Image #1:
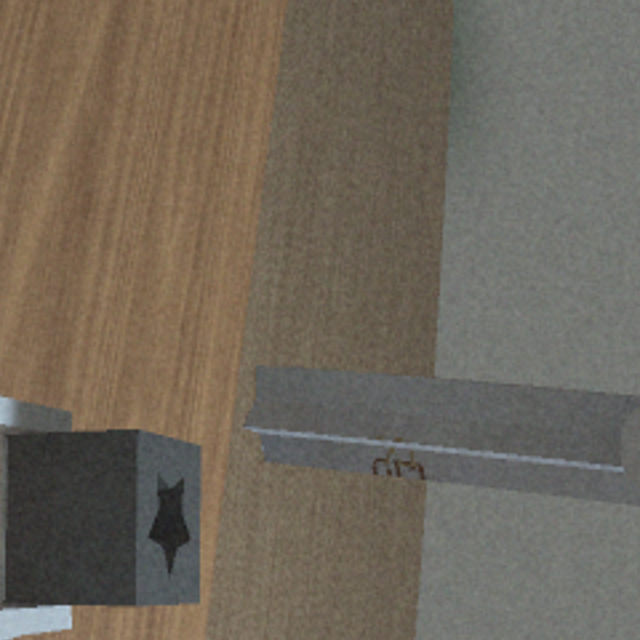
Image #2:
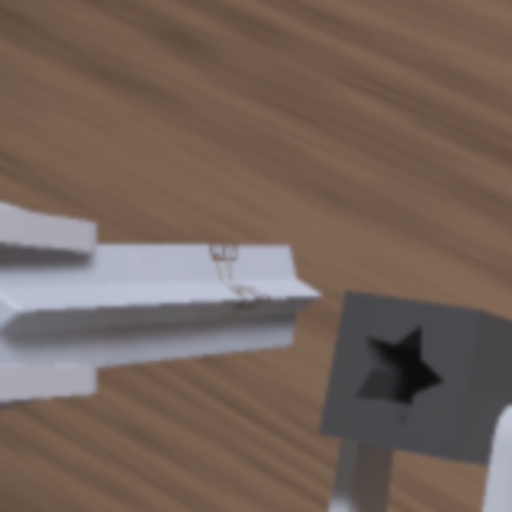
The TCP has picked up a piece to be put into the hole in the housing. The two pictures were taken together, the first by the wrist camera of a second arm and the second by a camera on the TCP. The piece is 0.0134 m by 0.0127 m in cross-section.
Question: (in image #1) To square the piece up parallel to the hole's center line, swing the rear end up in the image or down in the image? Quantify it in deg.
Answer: 7° up
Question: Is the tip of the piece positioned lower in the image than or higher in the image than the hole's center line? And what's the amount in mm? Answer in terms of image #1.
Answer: 14.3 mm higher
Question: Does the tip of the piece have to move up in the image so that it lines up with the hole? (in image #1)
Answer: No
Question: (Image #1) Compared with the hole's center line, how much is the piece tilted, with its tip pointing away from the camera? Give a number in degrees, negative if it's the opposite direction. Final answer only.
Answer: 10
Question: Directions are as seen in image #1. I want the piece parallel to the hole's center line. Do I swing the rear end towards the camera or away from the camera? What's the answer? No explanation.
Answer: Away
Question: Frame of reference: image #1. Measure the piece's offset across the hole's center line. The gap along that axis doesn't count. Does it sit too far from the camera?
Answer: Yes.
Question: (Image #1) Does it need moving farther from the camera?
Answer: No.
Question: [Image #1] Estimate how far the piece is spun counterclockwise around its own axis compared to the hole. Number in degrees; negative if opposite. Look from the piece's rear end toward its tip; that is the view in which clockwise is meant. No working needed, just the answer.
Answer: 9
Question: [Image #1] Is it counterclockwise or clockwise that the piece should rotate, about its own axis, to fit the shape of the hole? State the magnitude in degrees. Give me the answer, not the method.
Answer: 9° clockwise
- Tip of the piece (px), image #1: (266, 408)
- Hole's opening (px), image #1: (170, 521)
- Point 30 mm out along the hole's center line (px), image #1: (399, 519)
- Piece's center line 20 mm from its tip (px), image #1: (406, 421)
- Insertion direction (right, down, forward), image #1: [-0.95, 0.00, 0.32]
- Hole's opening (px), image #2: (397, 373)
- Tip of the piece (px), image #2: (277, 296)
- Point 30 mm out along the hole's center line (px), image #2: (281, 345)
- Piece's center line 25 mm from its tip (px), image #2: (186, 300)
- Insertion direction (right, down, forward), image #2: [0.50, 0.13, 0.86]
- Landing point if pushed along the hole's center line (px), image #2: (316, 307)
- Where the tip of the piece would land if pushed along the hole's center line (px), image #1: (193, 411)
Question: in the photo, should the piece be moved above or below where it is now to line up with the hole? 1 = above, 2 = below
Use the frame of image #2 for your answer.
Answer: 2
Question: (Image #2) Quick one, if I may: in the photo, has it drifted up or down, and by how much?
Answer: Up, 6.0 mm
